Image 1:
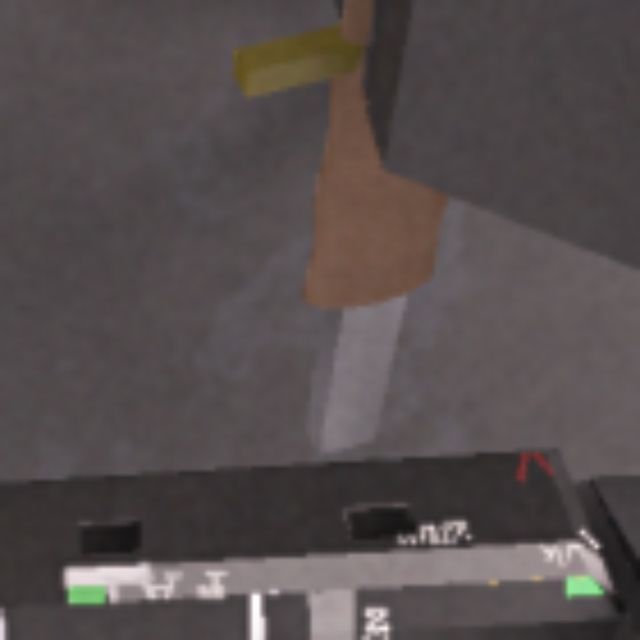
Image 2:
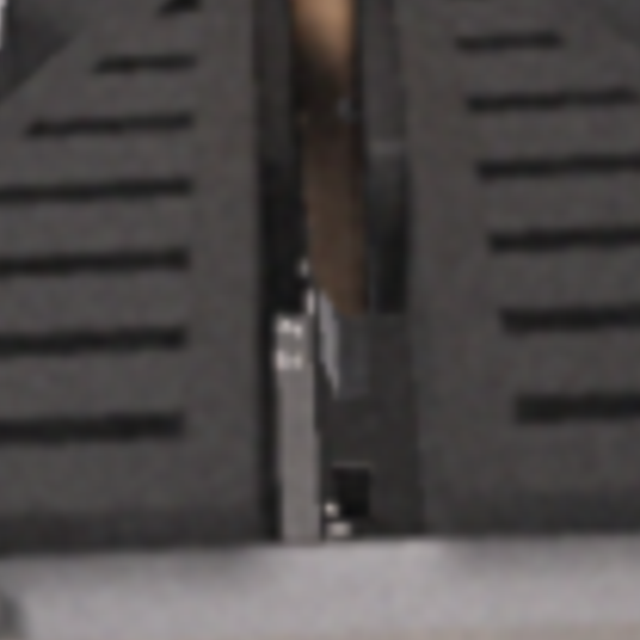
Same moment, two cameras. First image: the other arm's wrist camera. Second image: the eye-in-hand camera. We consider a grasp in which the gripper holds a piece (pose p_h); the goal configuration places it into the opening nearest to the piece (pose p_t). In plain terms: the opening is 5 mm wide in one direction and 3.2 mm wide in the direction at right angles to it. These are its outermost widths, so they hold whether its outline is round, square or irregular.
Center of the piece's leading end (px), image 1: (339, 436)
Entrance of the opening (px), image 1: (380, 521)
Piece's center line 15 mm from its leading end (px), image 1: (368, 282)
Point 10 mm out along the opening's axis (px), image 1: (398, 436)
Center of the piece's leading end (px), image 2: (345, 378)
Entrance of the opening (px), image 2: (354, 492)
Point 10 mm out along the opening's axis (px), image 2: (356, 431)
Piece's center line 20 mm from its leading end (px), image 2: (337, 234)
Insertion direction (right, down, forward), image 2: [0.04, 0.70, 0.71]
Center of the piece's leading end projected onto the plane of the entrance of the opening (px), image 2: (344, 447)
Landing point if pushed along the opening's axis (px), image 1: (324, 530)
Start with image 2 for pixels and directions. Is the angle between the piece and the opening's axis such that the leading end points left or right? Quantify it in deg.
2.6 deg right
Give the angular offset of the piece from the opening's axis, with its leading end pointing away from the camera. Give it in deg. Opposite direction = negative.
0.4
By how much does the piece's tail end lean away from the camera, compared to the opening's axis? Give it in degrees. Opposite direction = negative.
-0.4
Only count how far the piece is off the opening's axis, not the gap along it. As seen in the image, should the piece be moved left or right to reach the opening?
Right
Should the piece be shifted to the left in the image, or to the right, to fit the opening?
It should be shifted to the right.
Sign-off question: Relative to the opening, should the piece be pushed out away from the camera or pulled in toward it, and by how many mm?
In toward the camera, 4 mm
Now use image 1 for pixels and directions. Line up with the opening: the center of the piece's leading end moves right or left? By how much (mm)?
4 mm right
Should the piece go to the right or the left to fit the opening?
It should go to the right.
